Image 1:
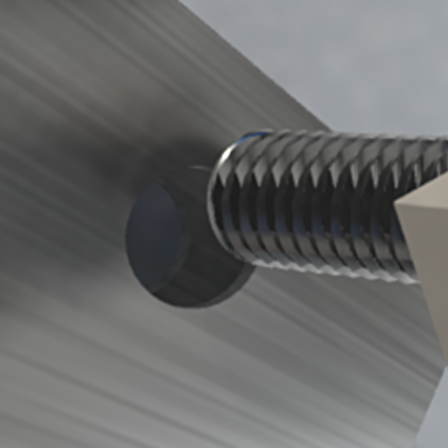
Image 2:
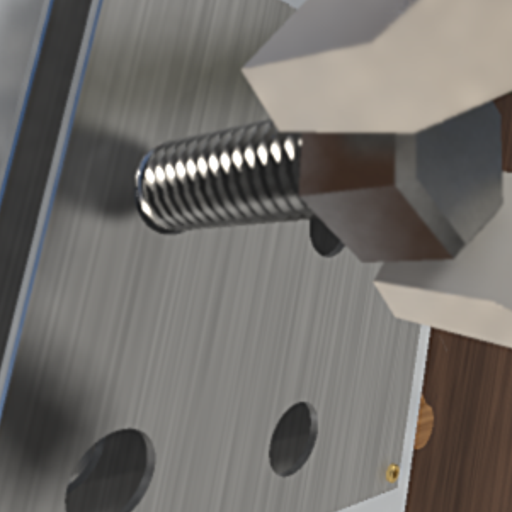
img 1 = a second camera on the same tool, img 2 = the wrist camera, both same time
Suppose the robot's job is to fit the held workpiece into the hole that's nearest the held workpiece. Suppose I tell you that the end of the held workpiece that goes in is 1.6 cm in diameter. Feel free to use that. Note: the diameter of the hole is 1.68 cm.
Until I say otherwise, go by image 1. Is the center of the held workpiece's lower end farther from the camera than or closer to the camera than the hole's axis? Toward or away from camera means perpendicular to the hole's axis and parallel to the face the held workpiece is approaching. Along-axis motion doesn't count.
farther

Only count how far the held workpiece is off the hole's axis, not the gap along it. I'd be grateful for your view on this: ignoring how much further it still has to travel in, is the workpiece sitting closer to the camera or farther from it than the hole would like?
farther

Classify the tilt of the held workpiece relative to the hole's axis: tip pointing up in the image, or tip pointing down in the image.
up
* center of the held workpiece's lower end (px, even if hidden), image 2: [174, 185]
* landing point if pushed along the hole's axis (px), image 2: [148, 183]

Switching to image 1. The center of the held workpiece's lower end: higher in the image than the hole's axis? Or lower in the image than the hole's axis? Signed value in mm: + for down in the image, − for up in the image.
-5

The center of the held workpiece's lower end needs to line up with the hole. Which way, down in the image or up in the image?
down
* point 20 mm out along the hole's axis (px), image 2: [251, 198]
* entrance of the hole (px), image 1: [198, 237]
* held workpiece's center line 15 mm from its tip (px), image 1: [362, 204]
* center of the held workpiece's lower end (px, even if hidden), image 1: [261, 197]
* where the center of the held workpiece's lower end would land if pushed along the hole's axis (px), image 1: [224, 197]

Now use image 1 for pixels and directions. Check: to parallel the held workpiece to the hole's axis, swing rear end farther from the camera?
no

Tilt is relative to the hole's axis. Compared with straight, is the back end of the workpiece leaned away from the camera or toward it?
Away from the camera
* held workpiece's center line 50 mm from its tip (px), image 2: [417, 149]
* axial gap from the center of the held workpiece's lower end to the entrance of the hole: 7 mm
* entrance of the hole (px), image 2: [175, 190]
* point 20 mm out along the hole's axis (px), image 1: [307, 243]
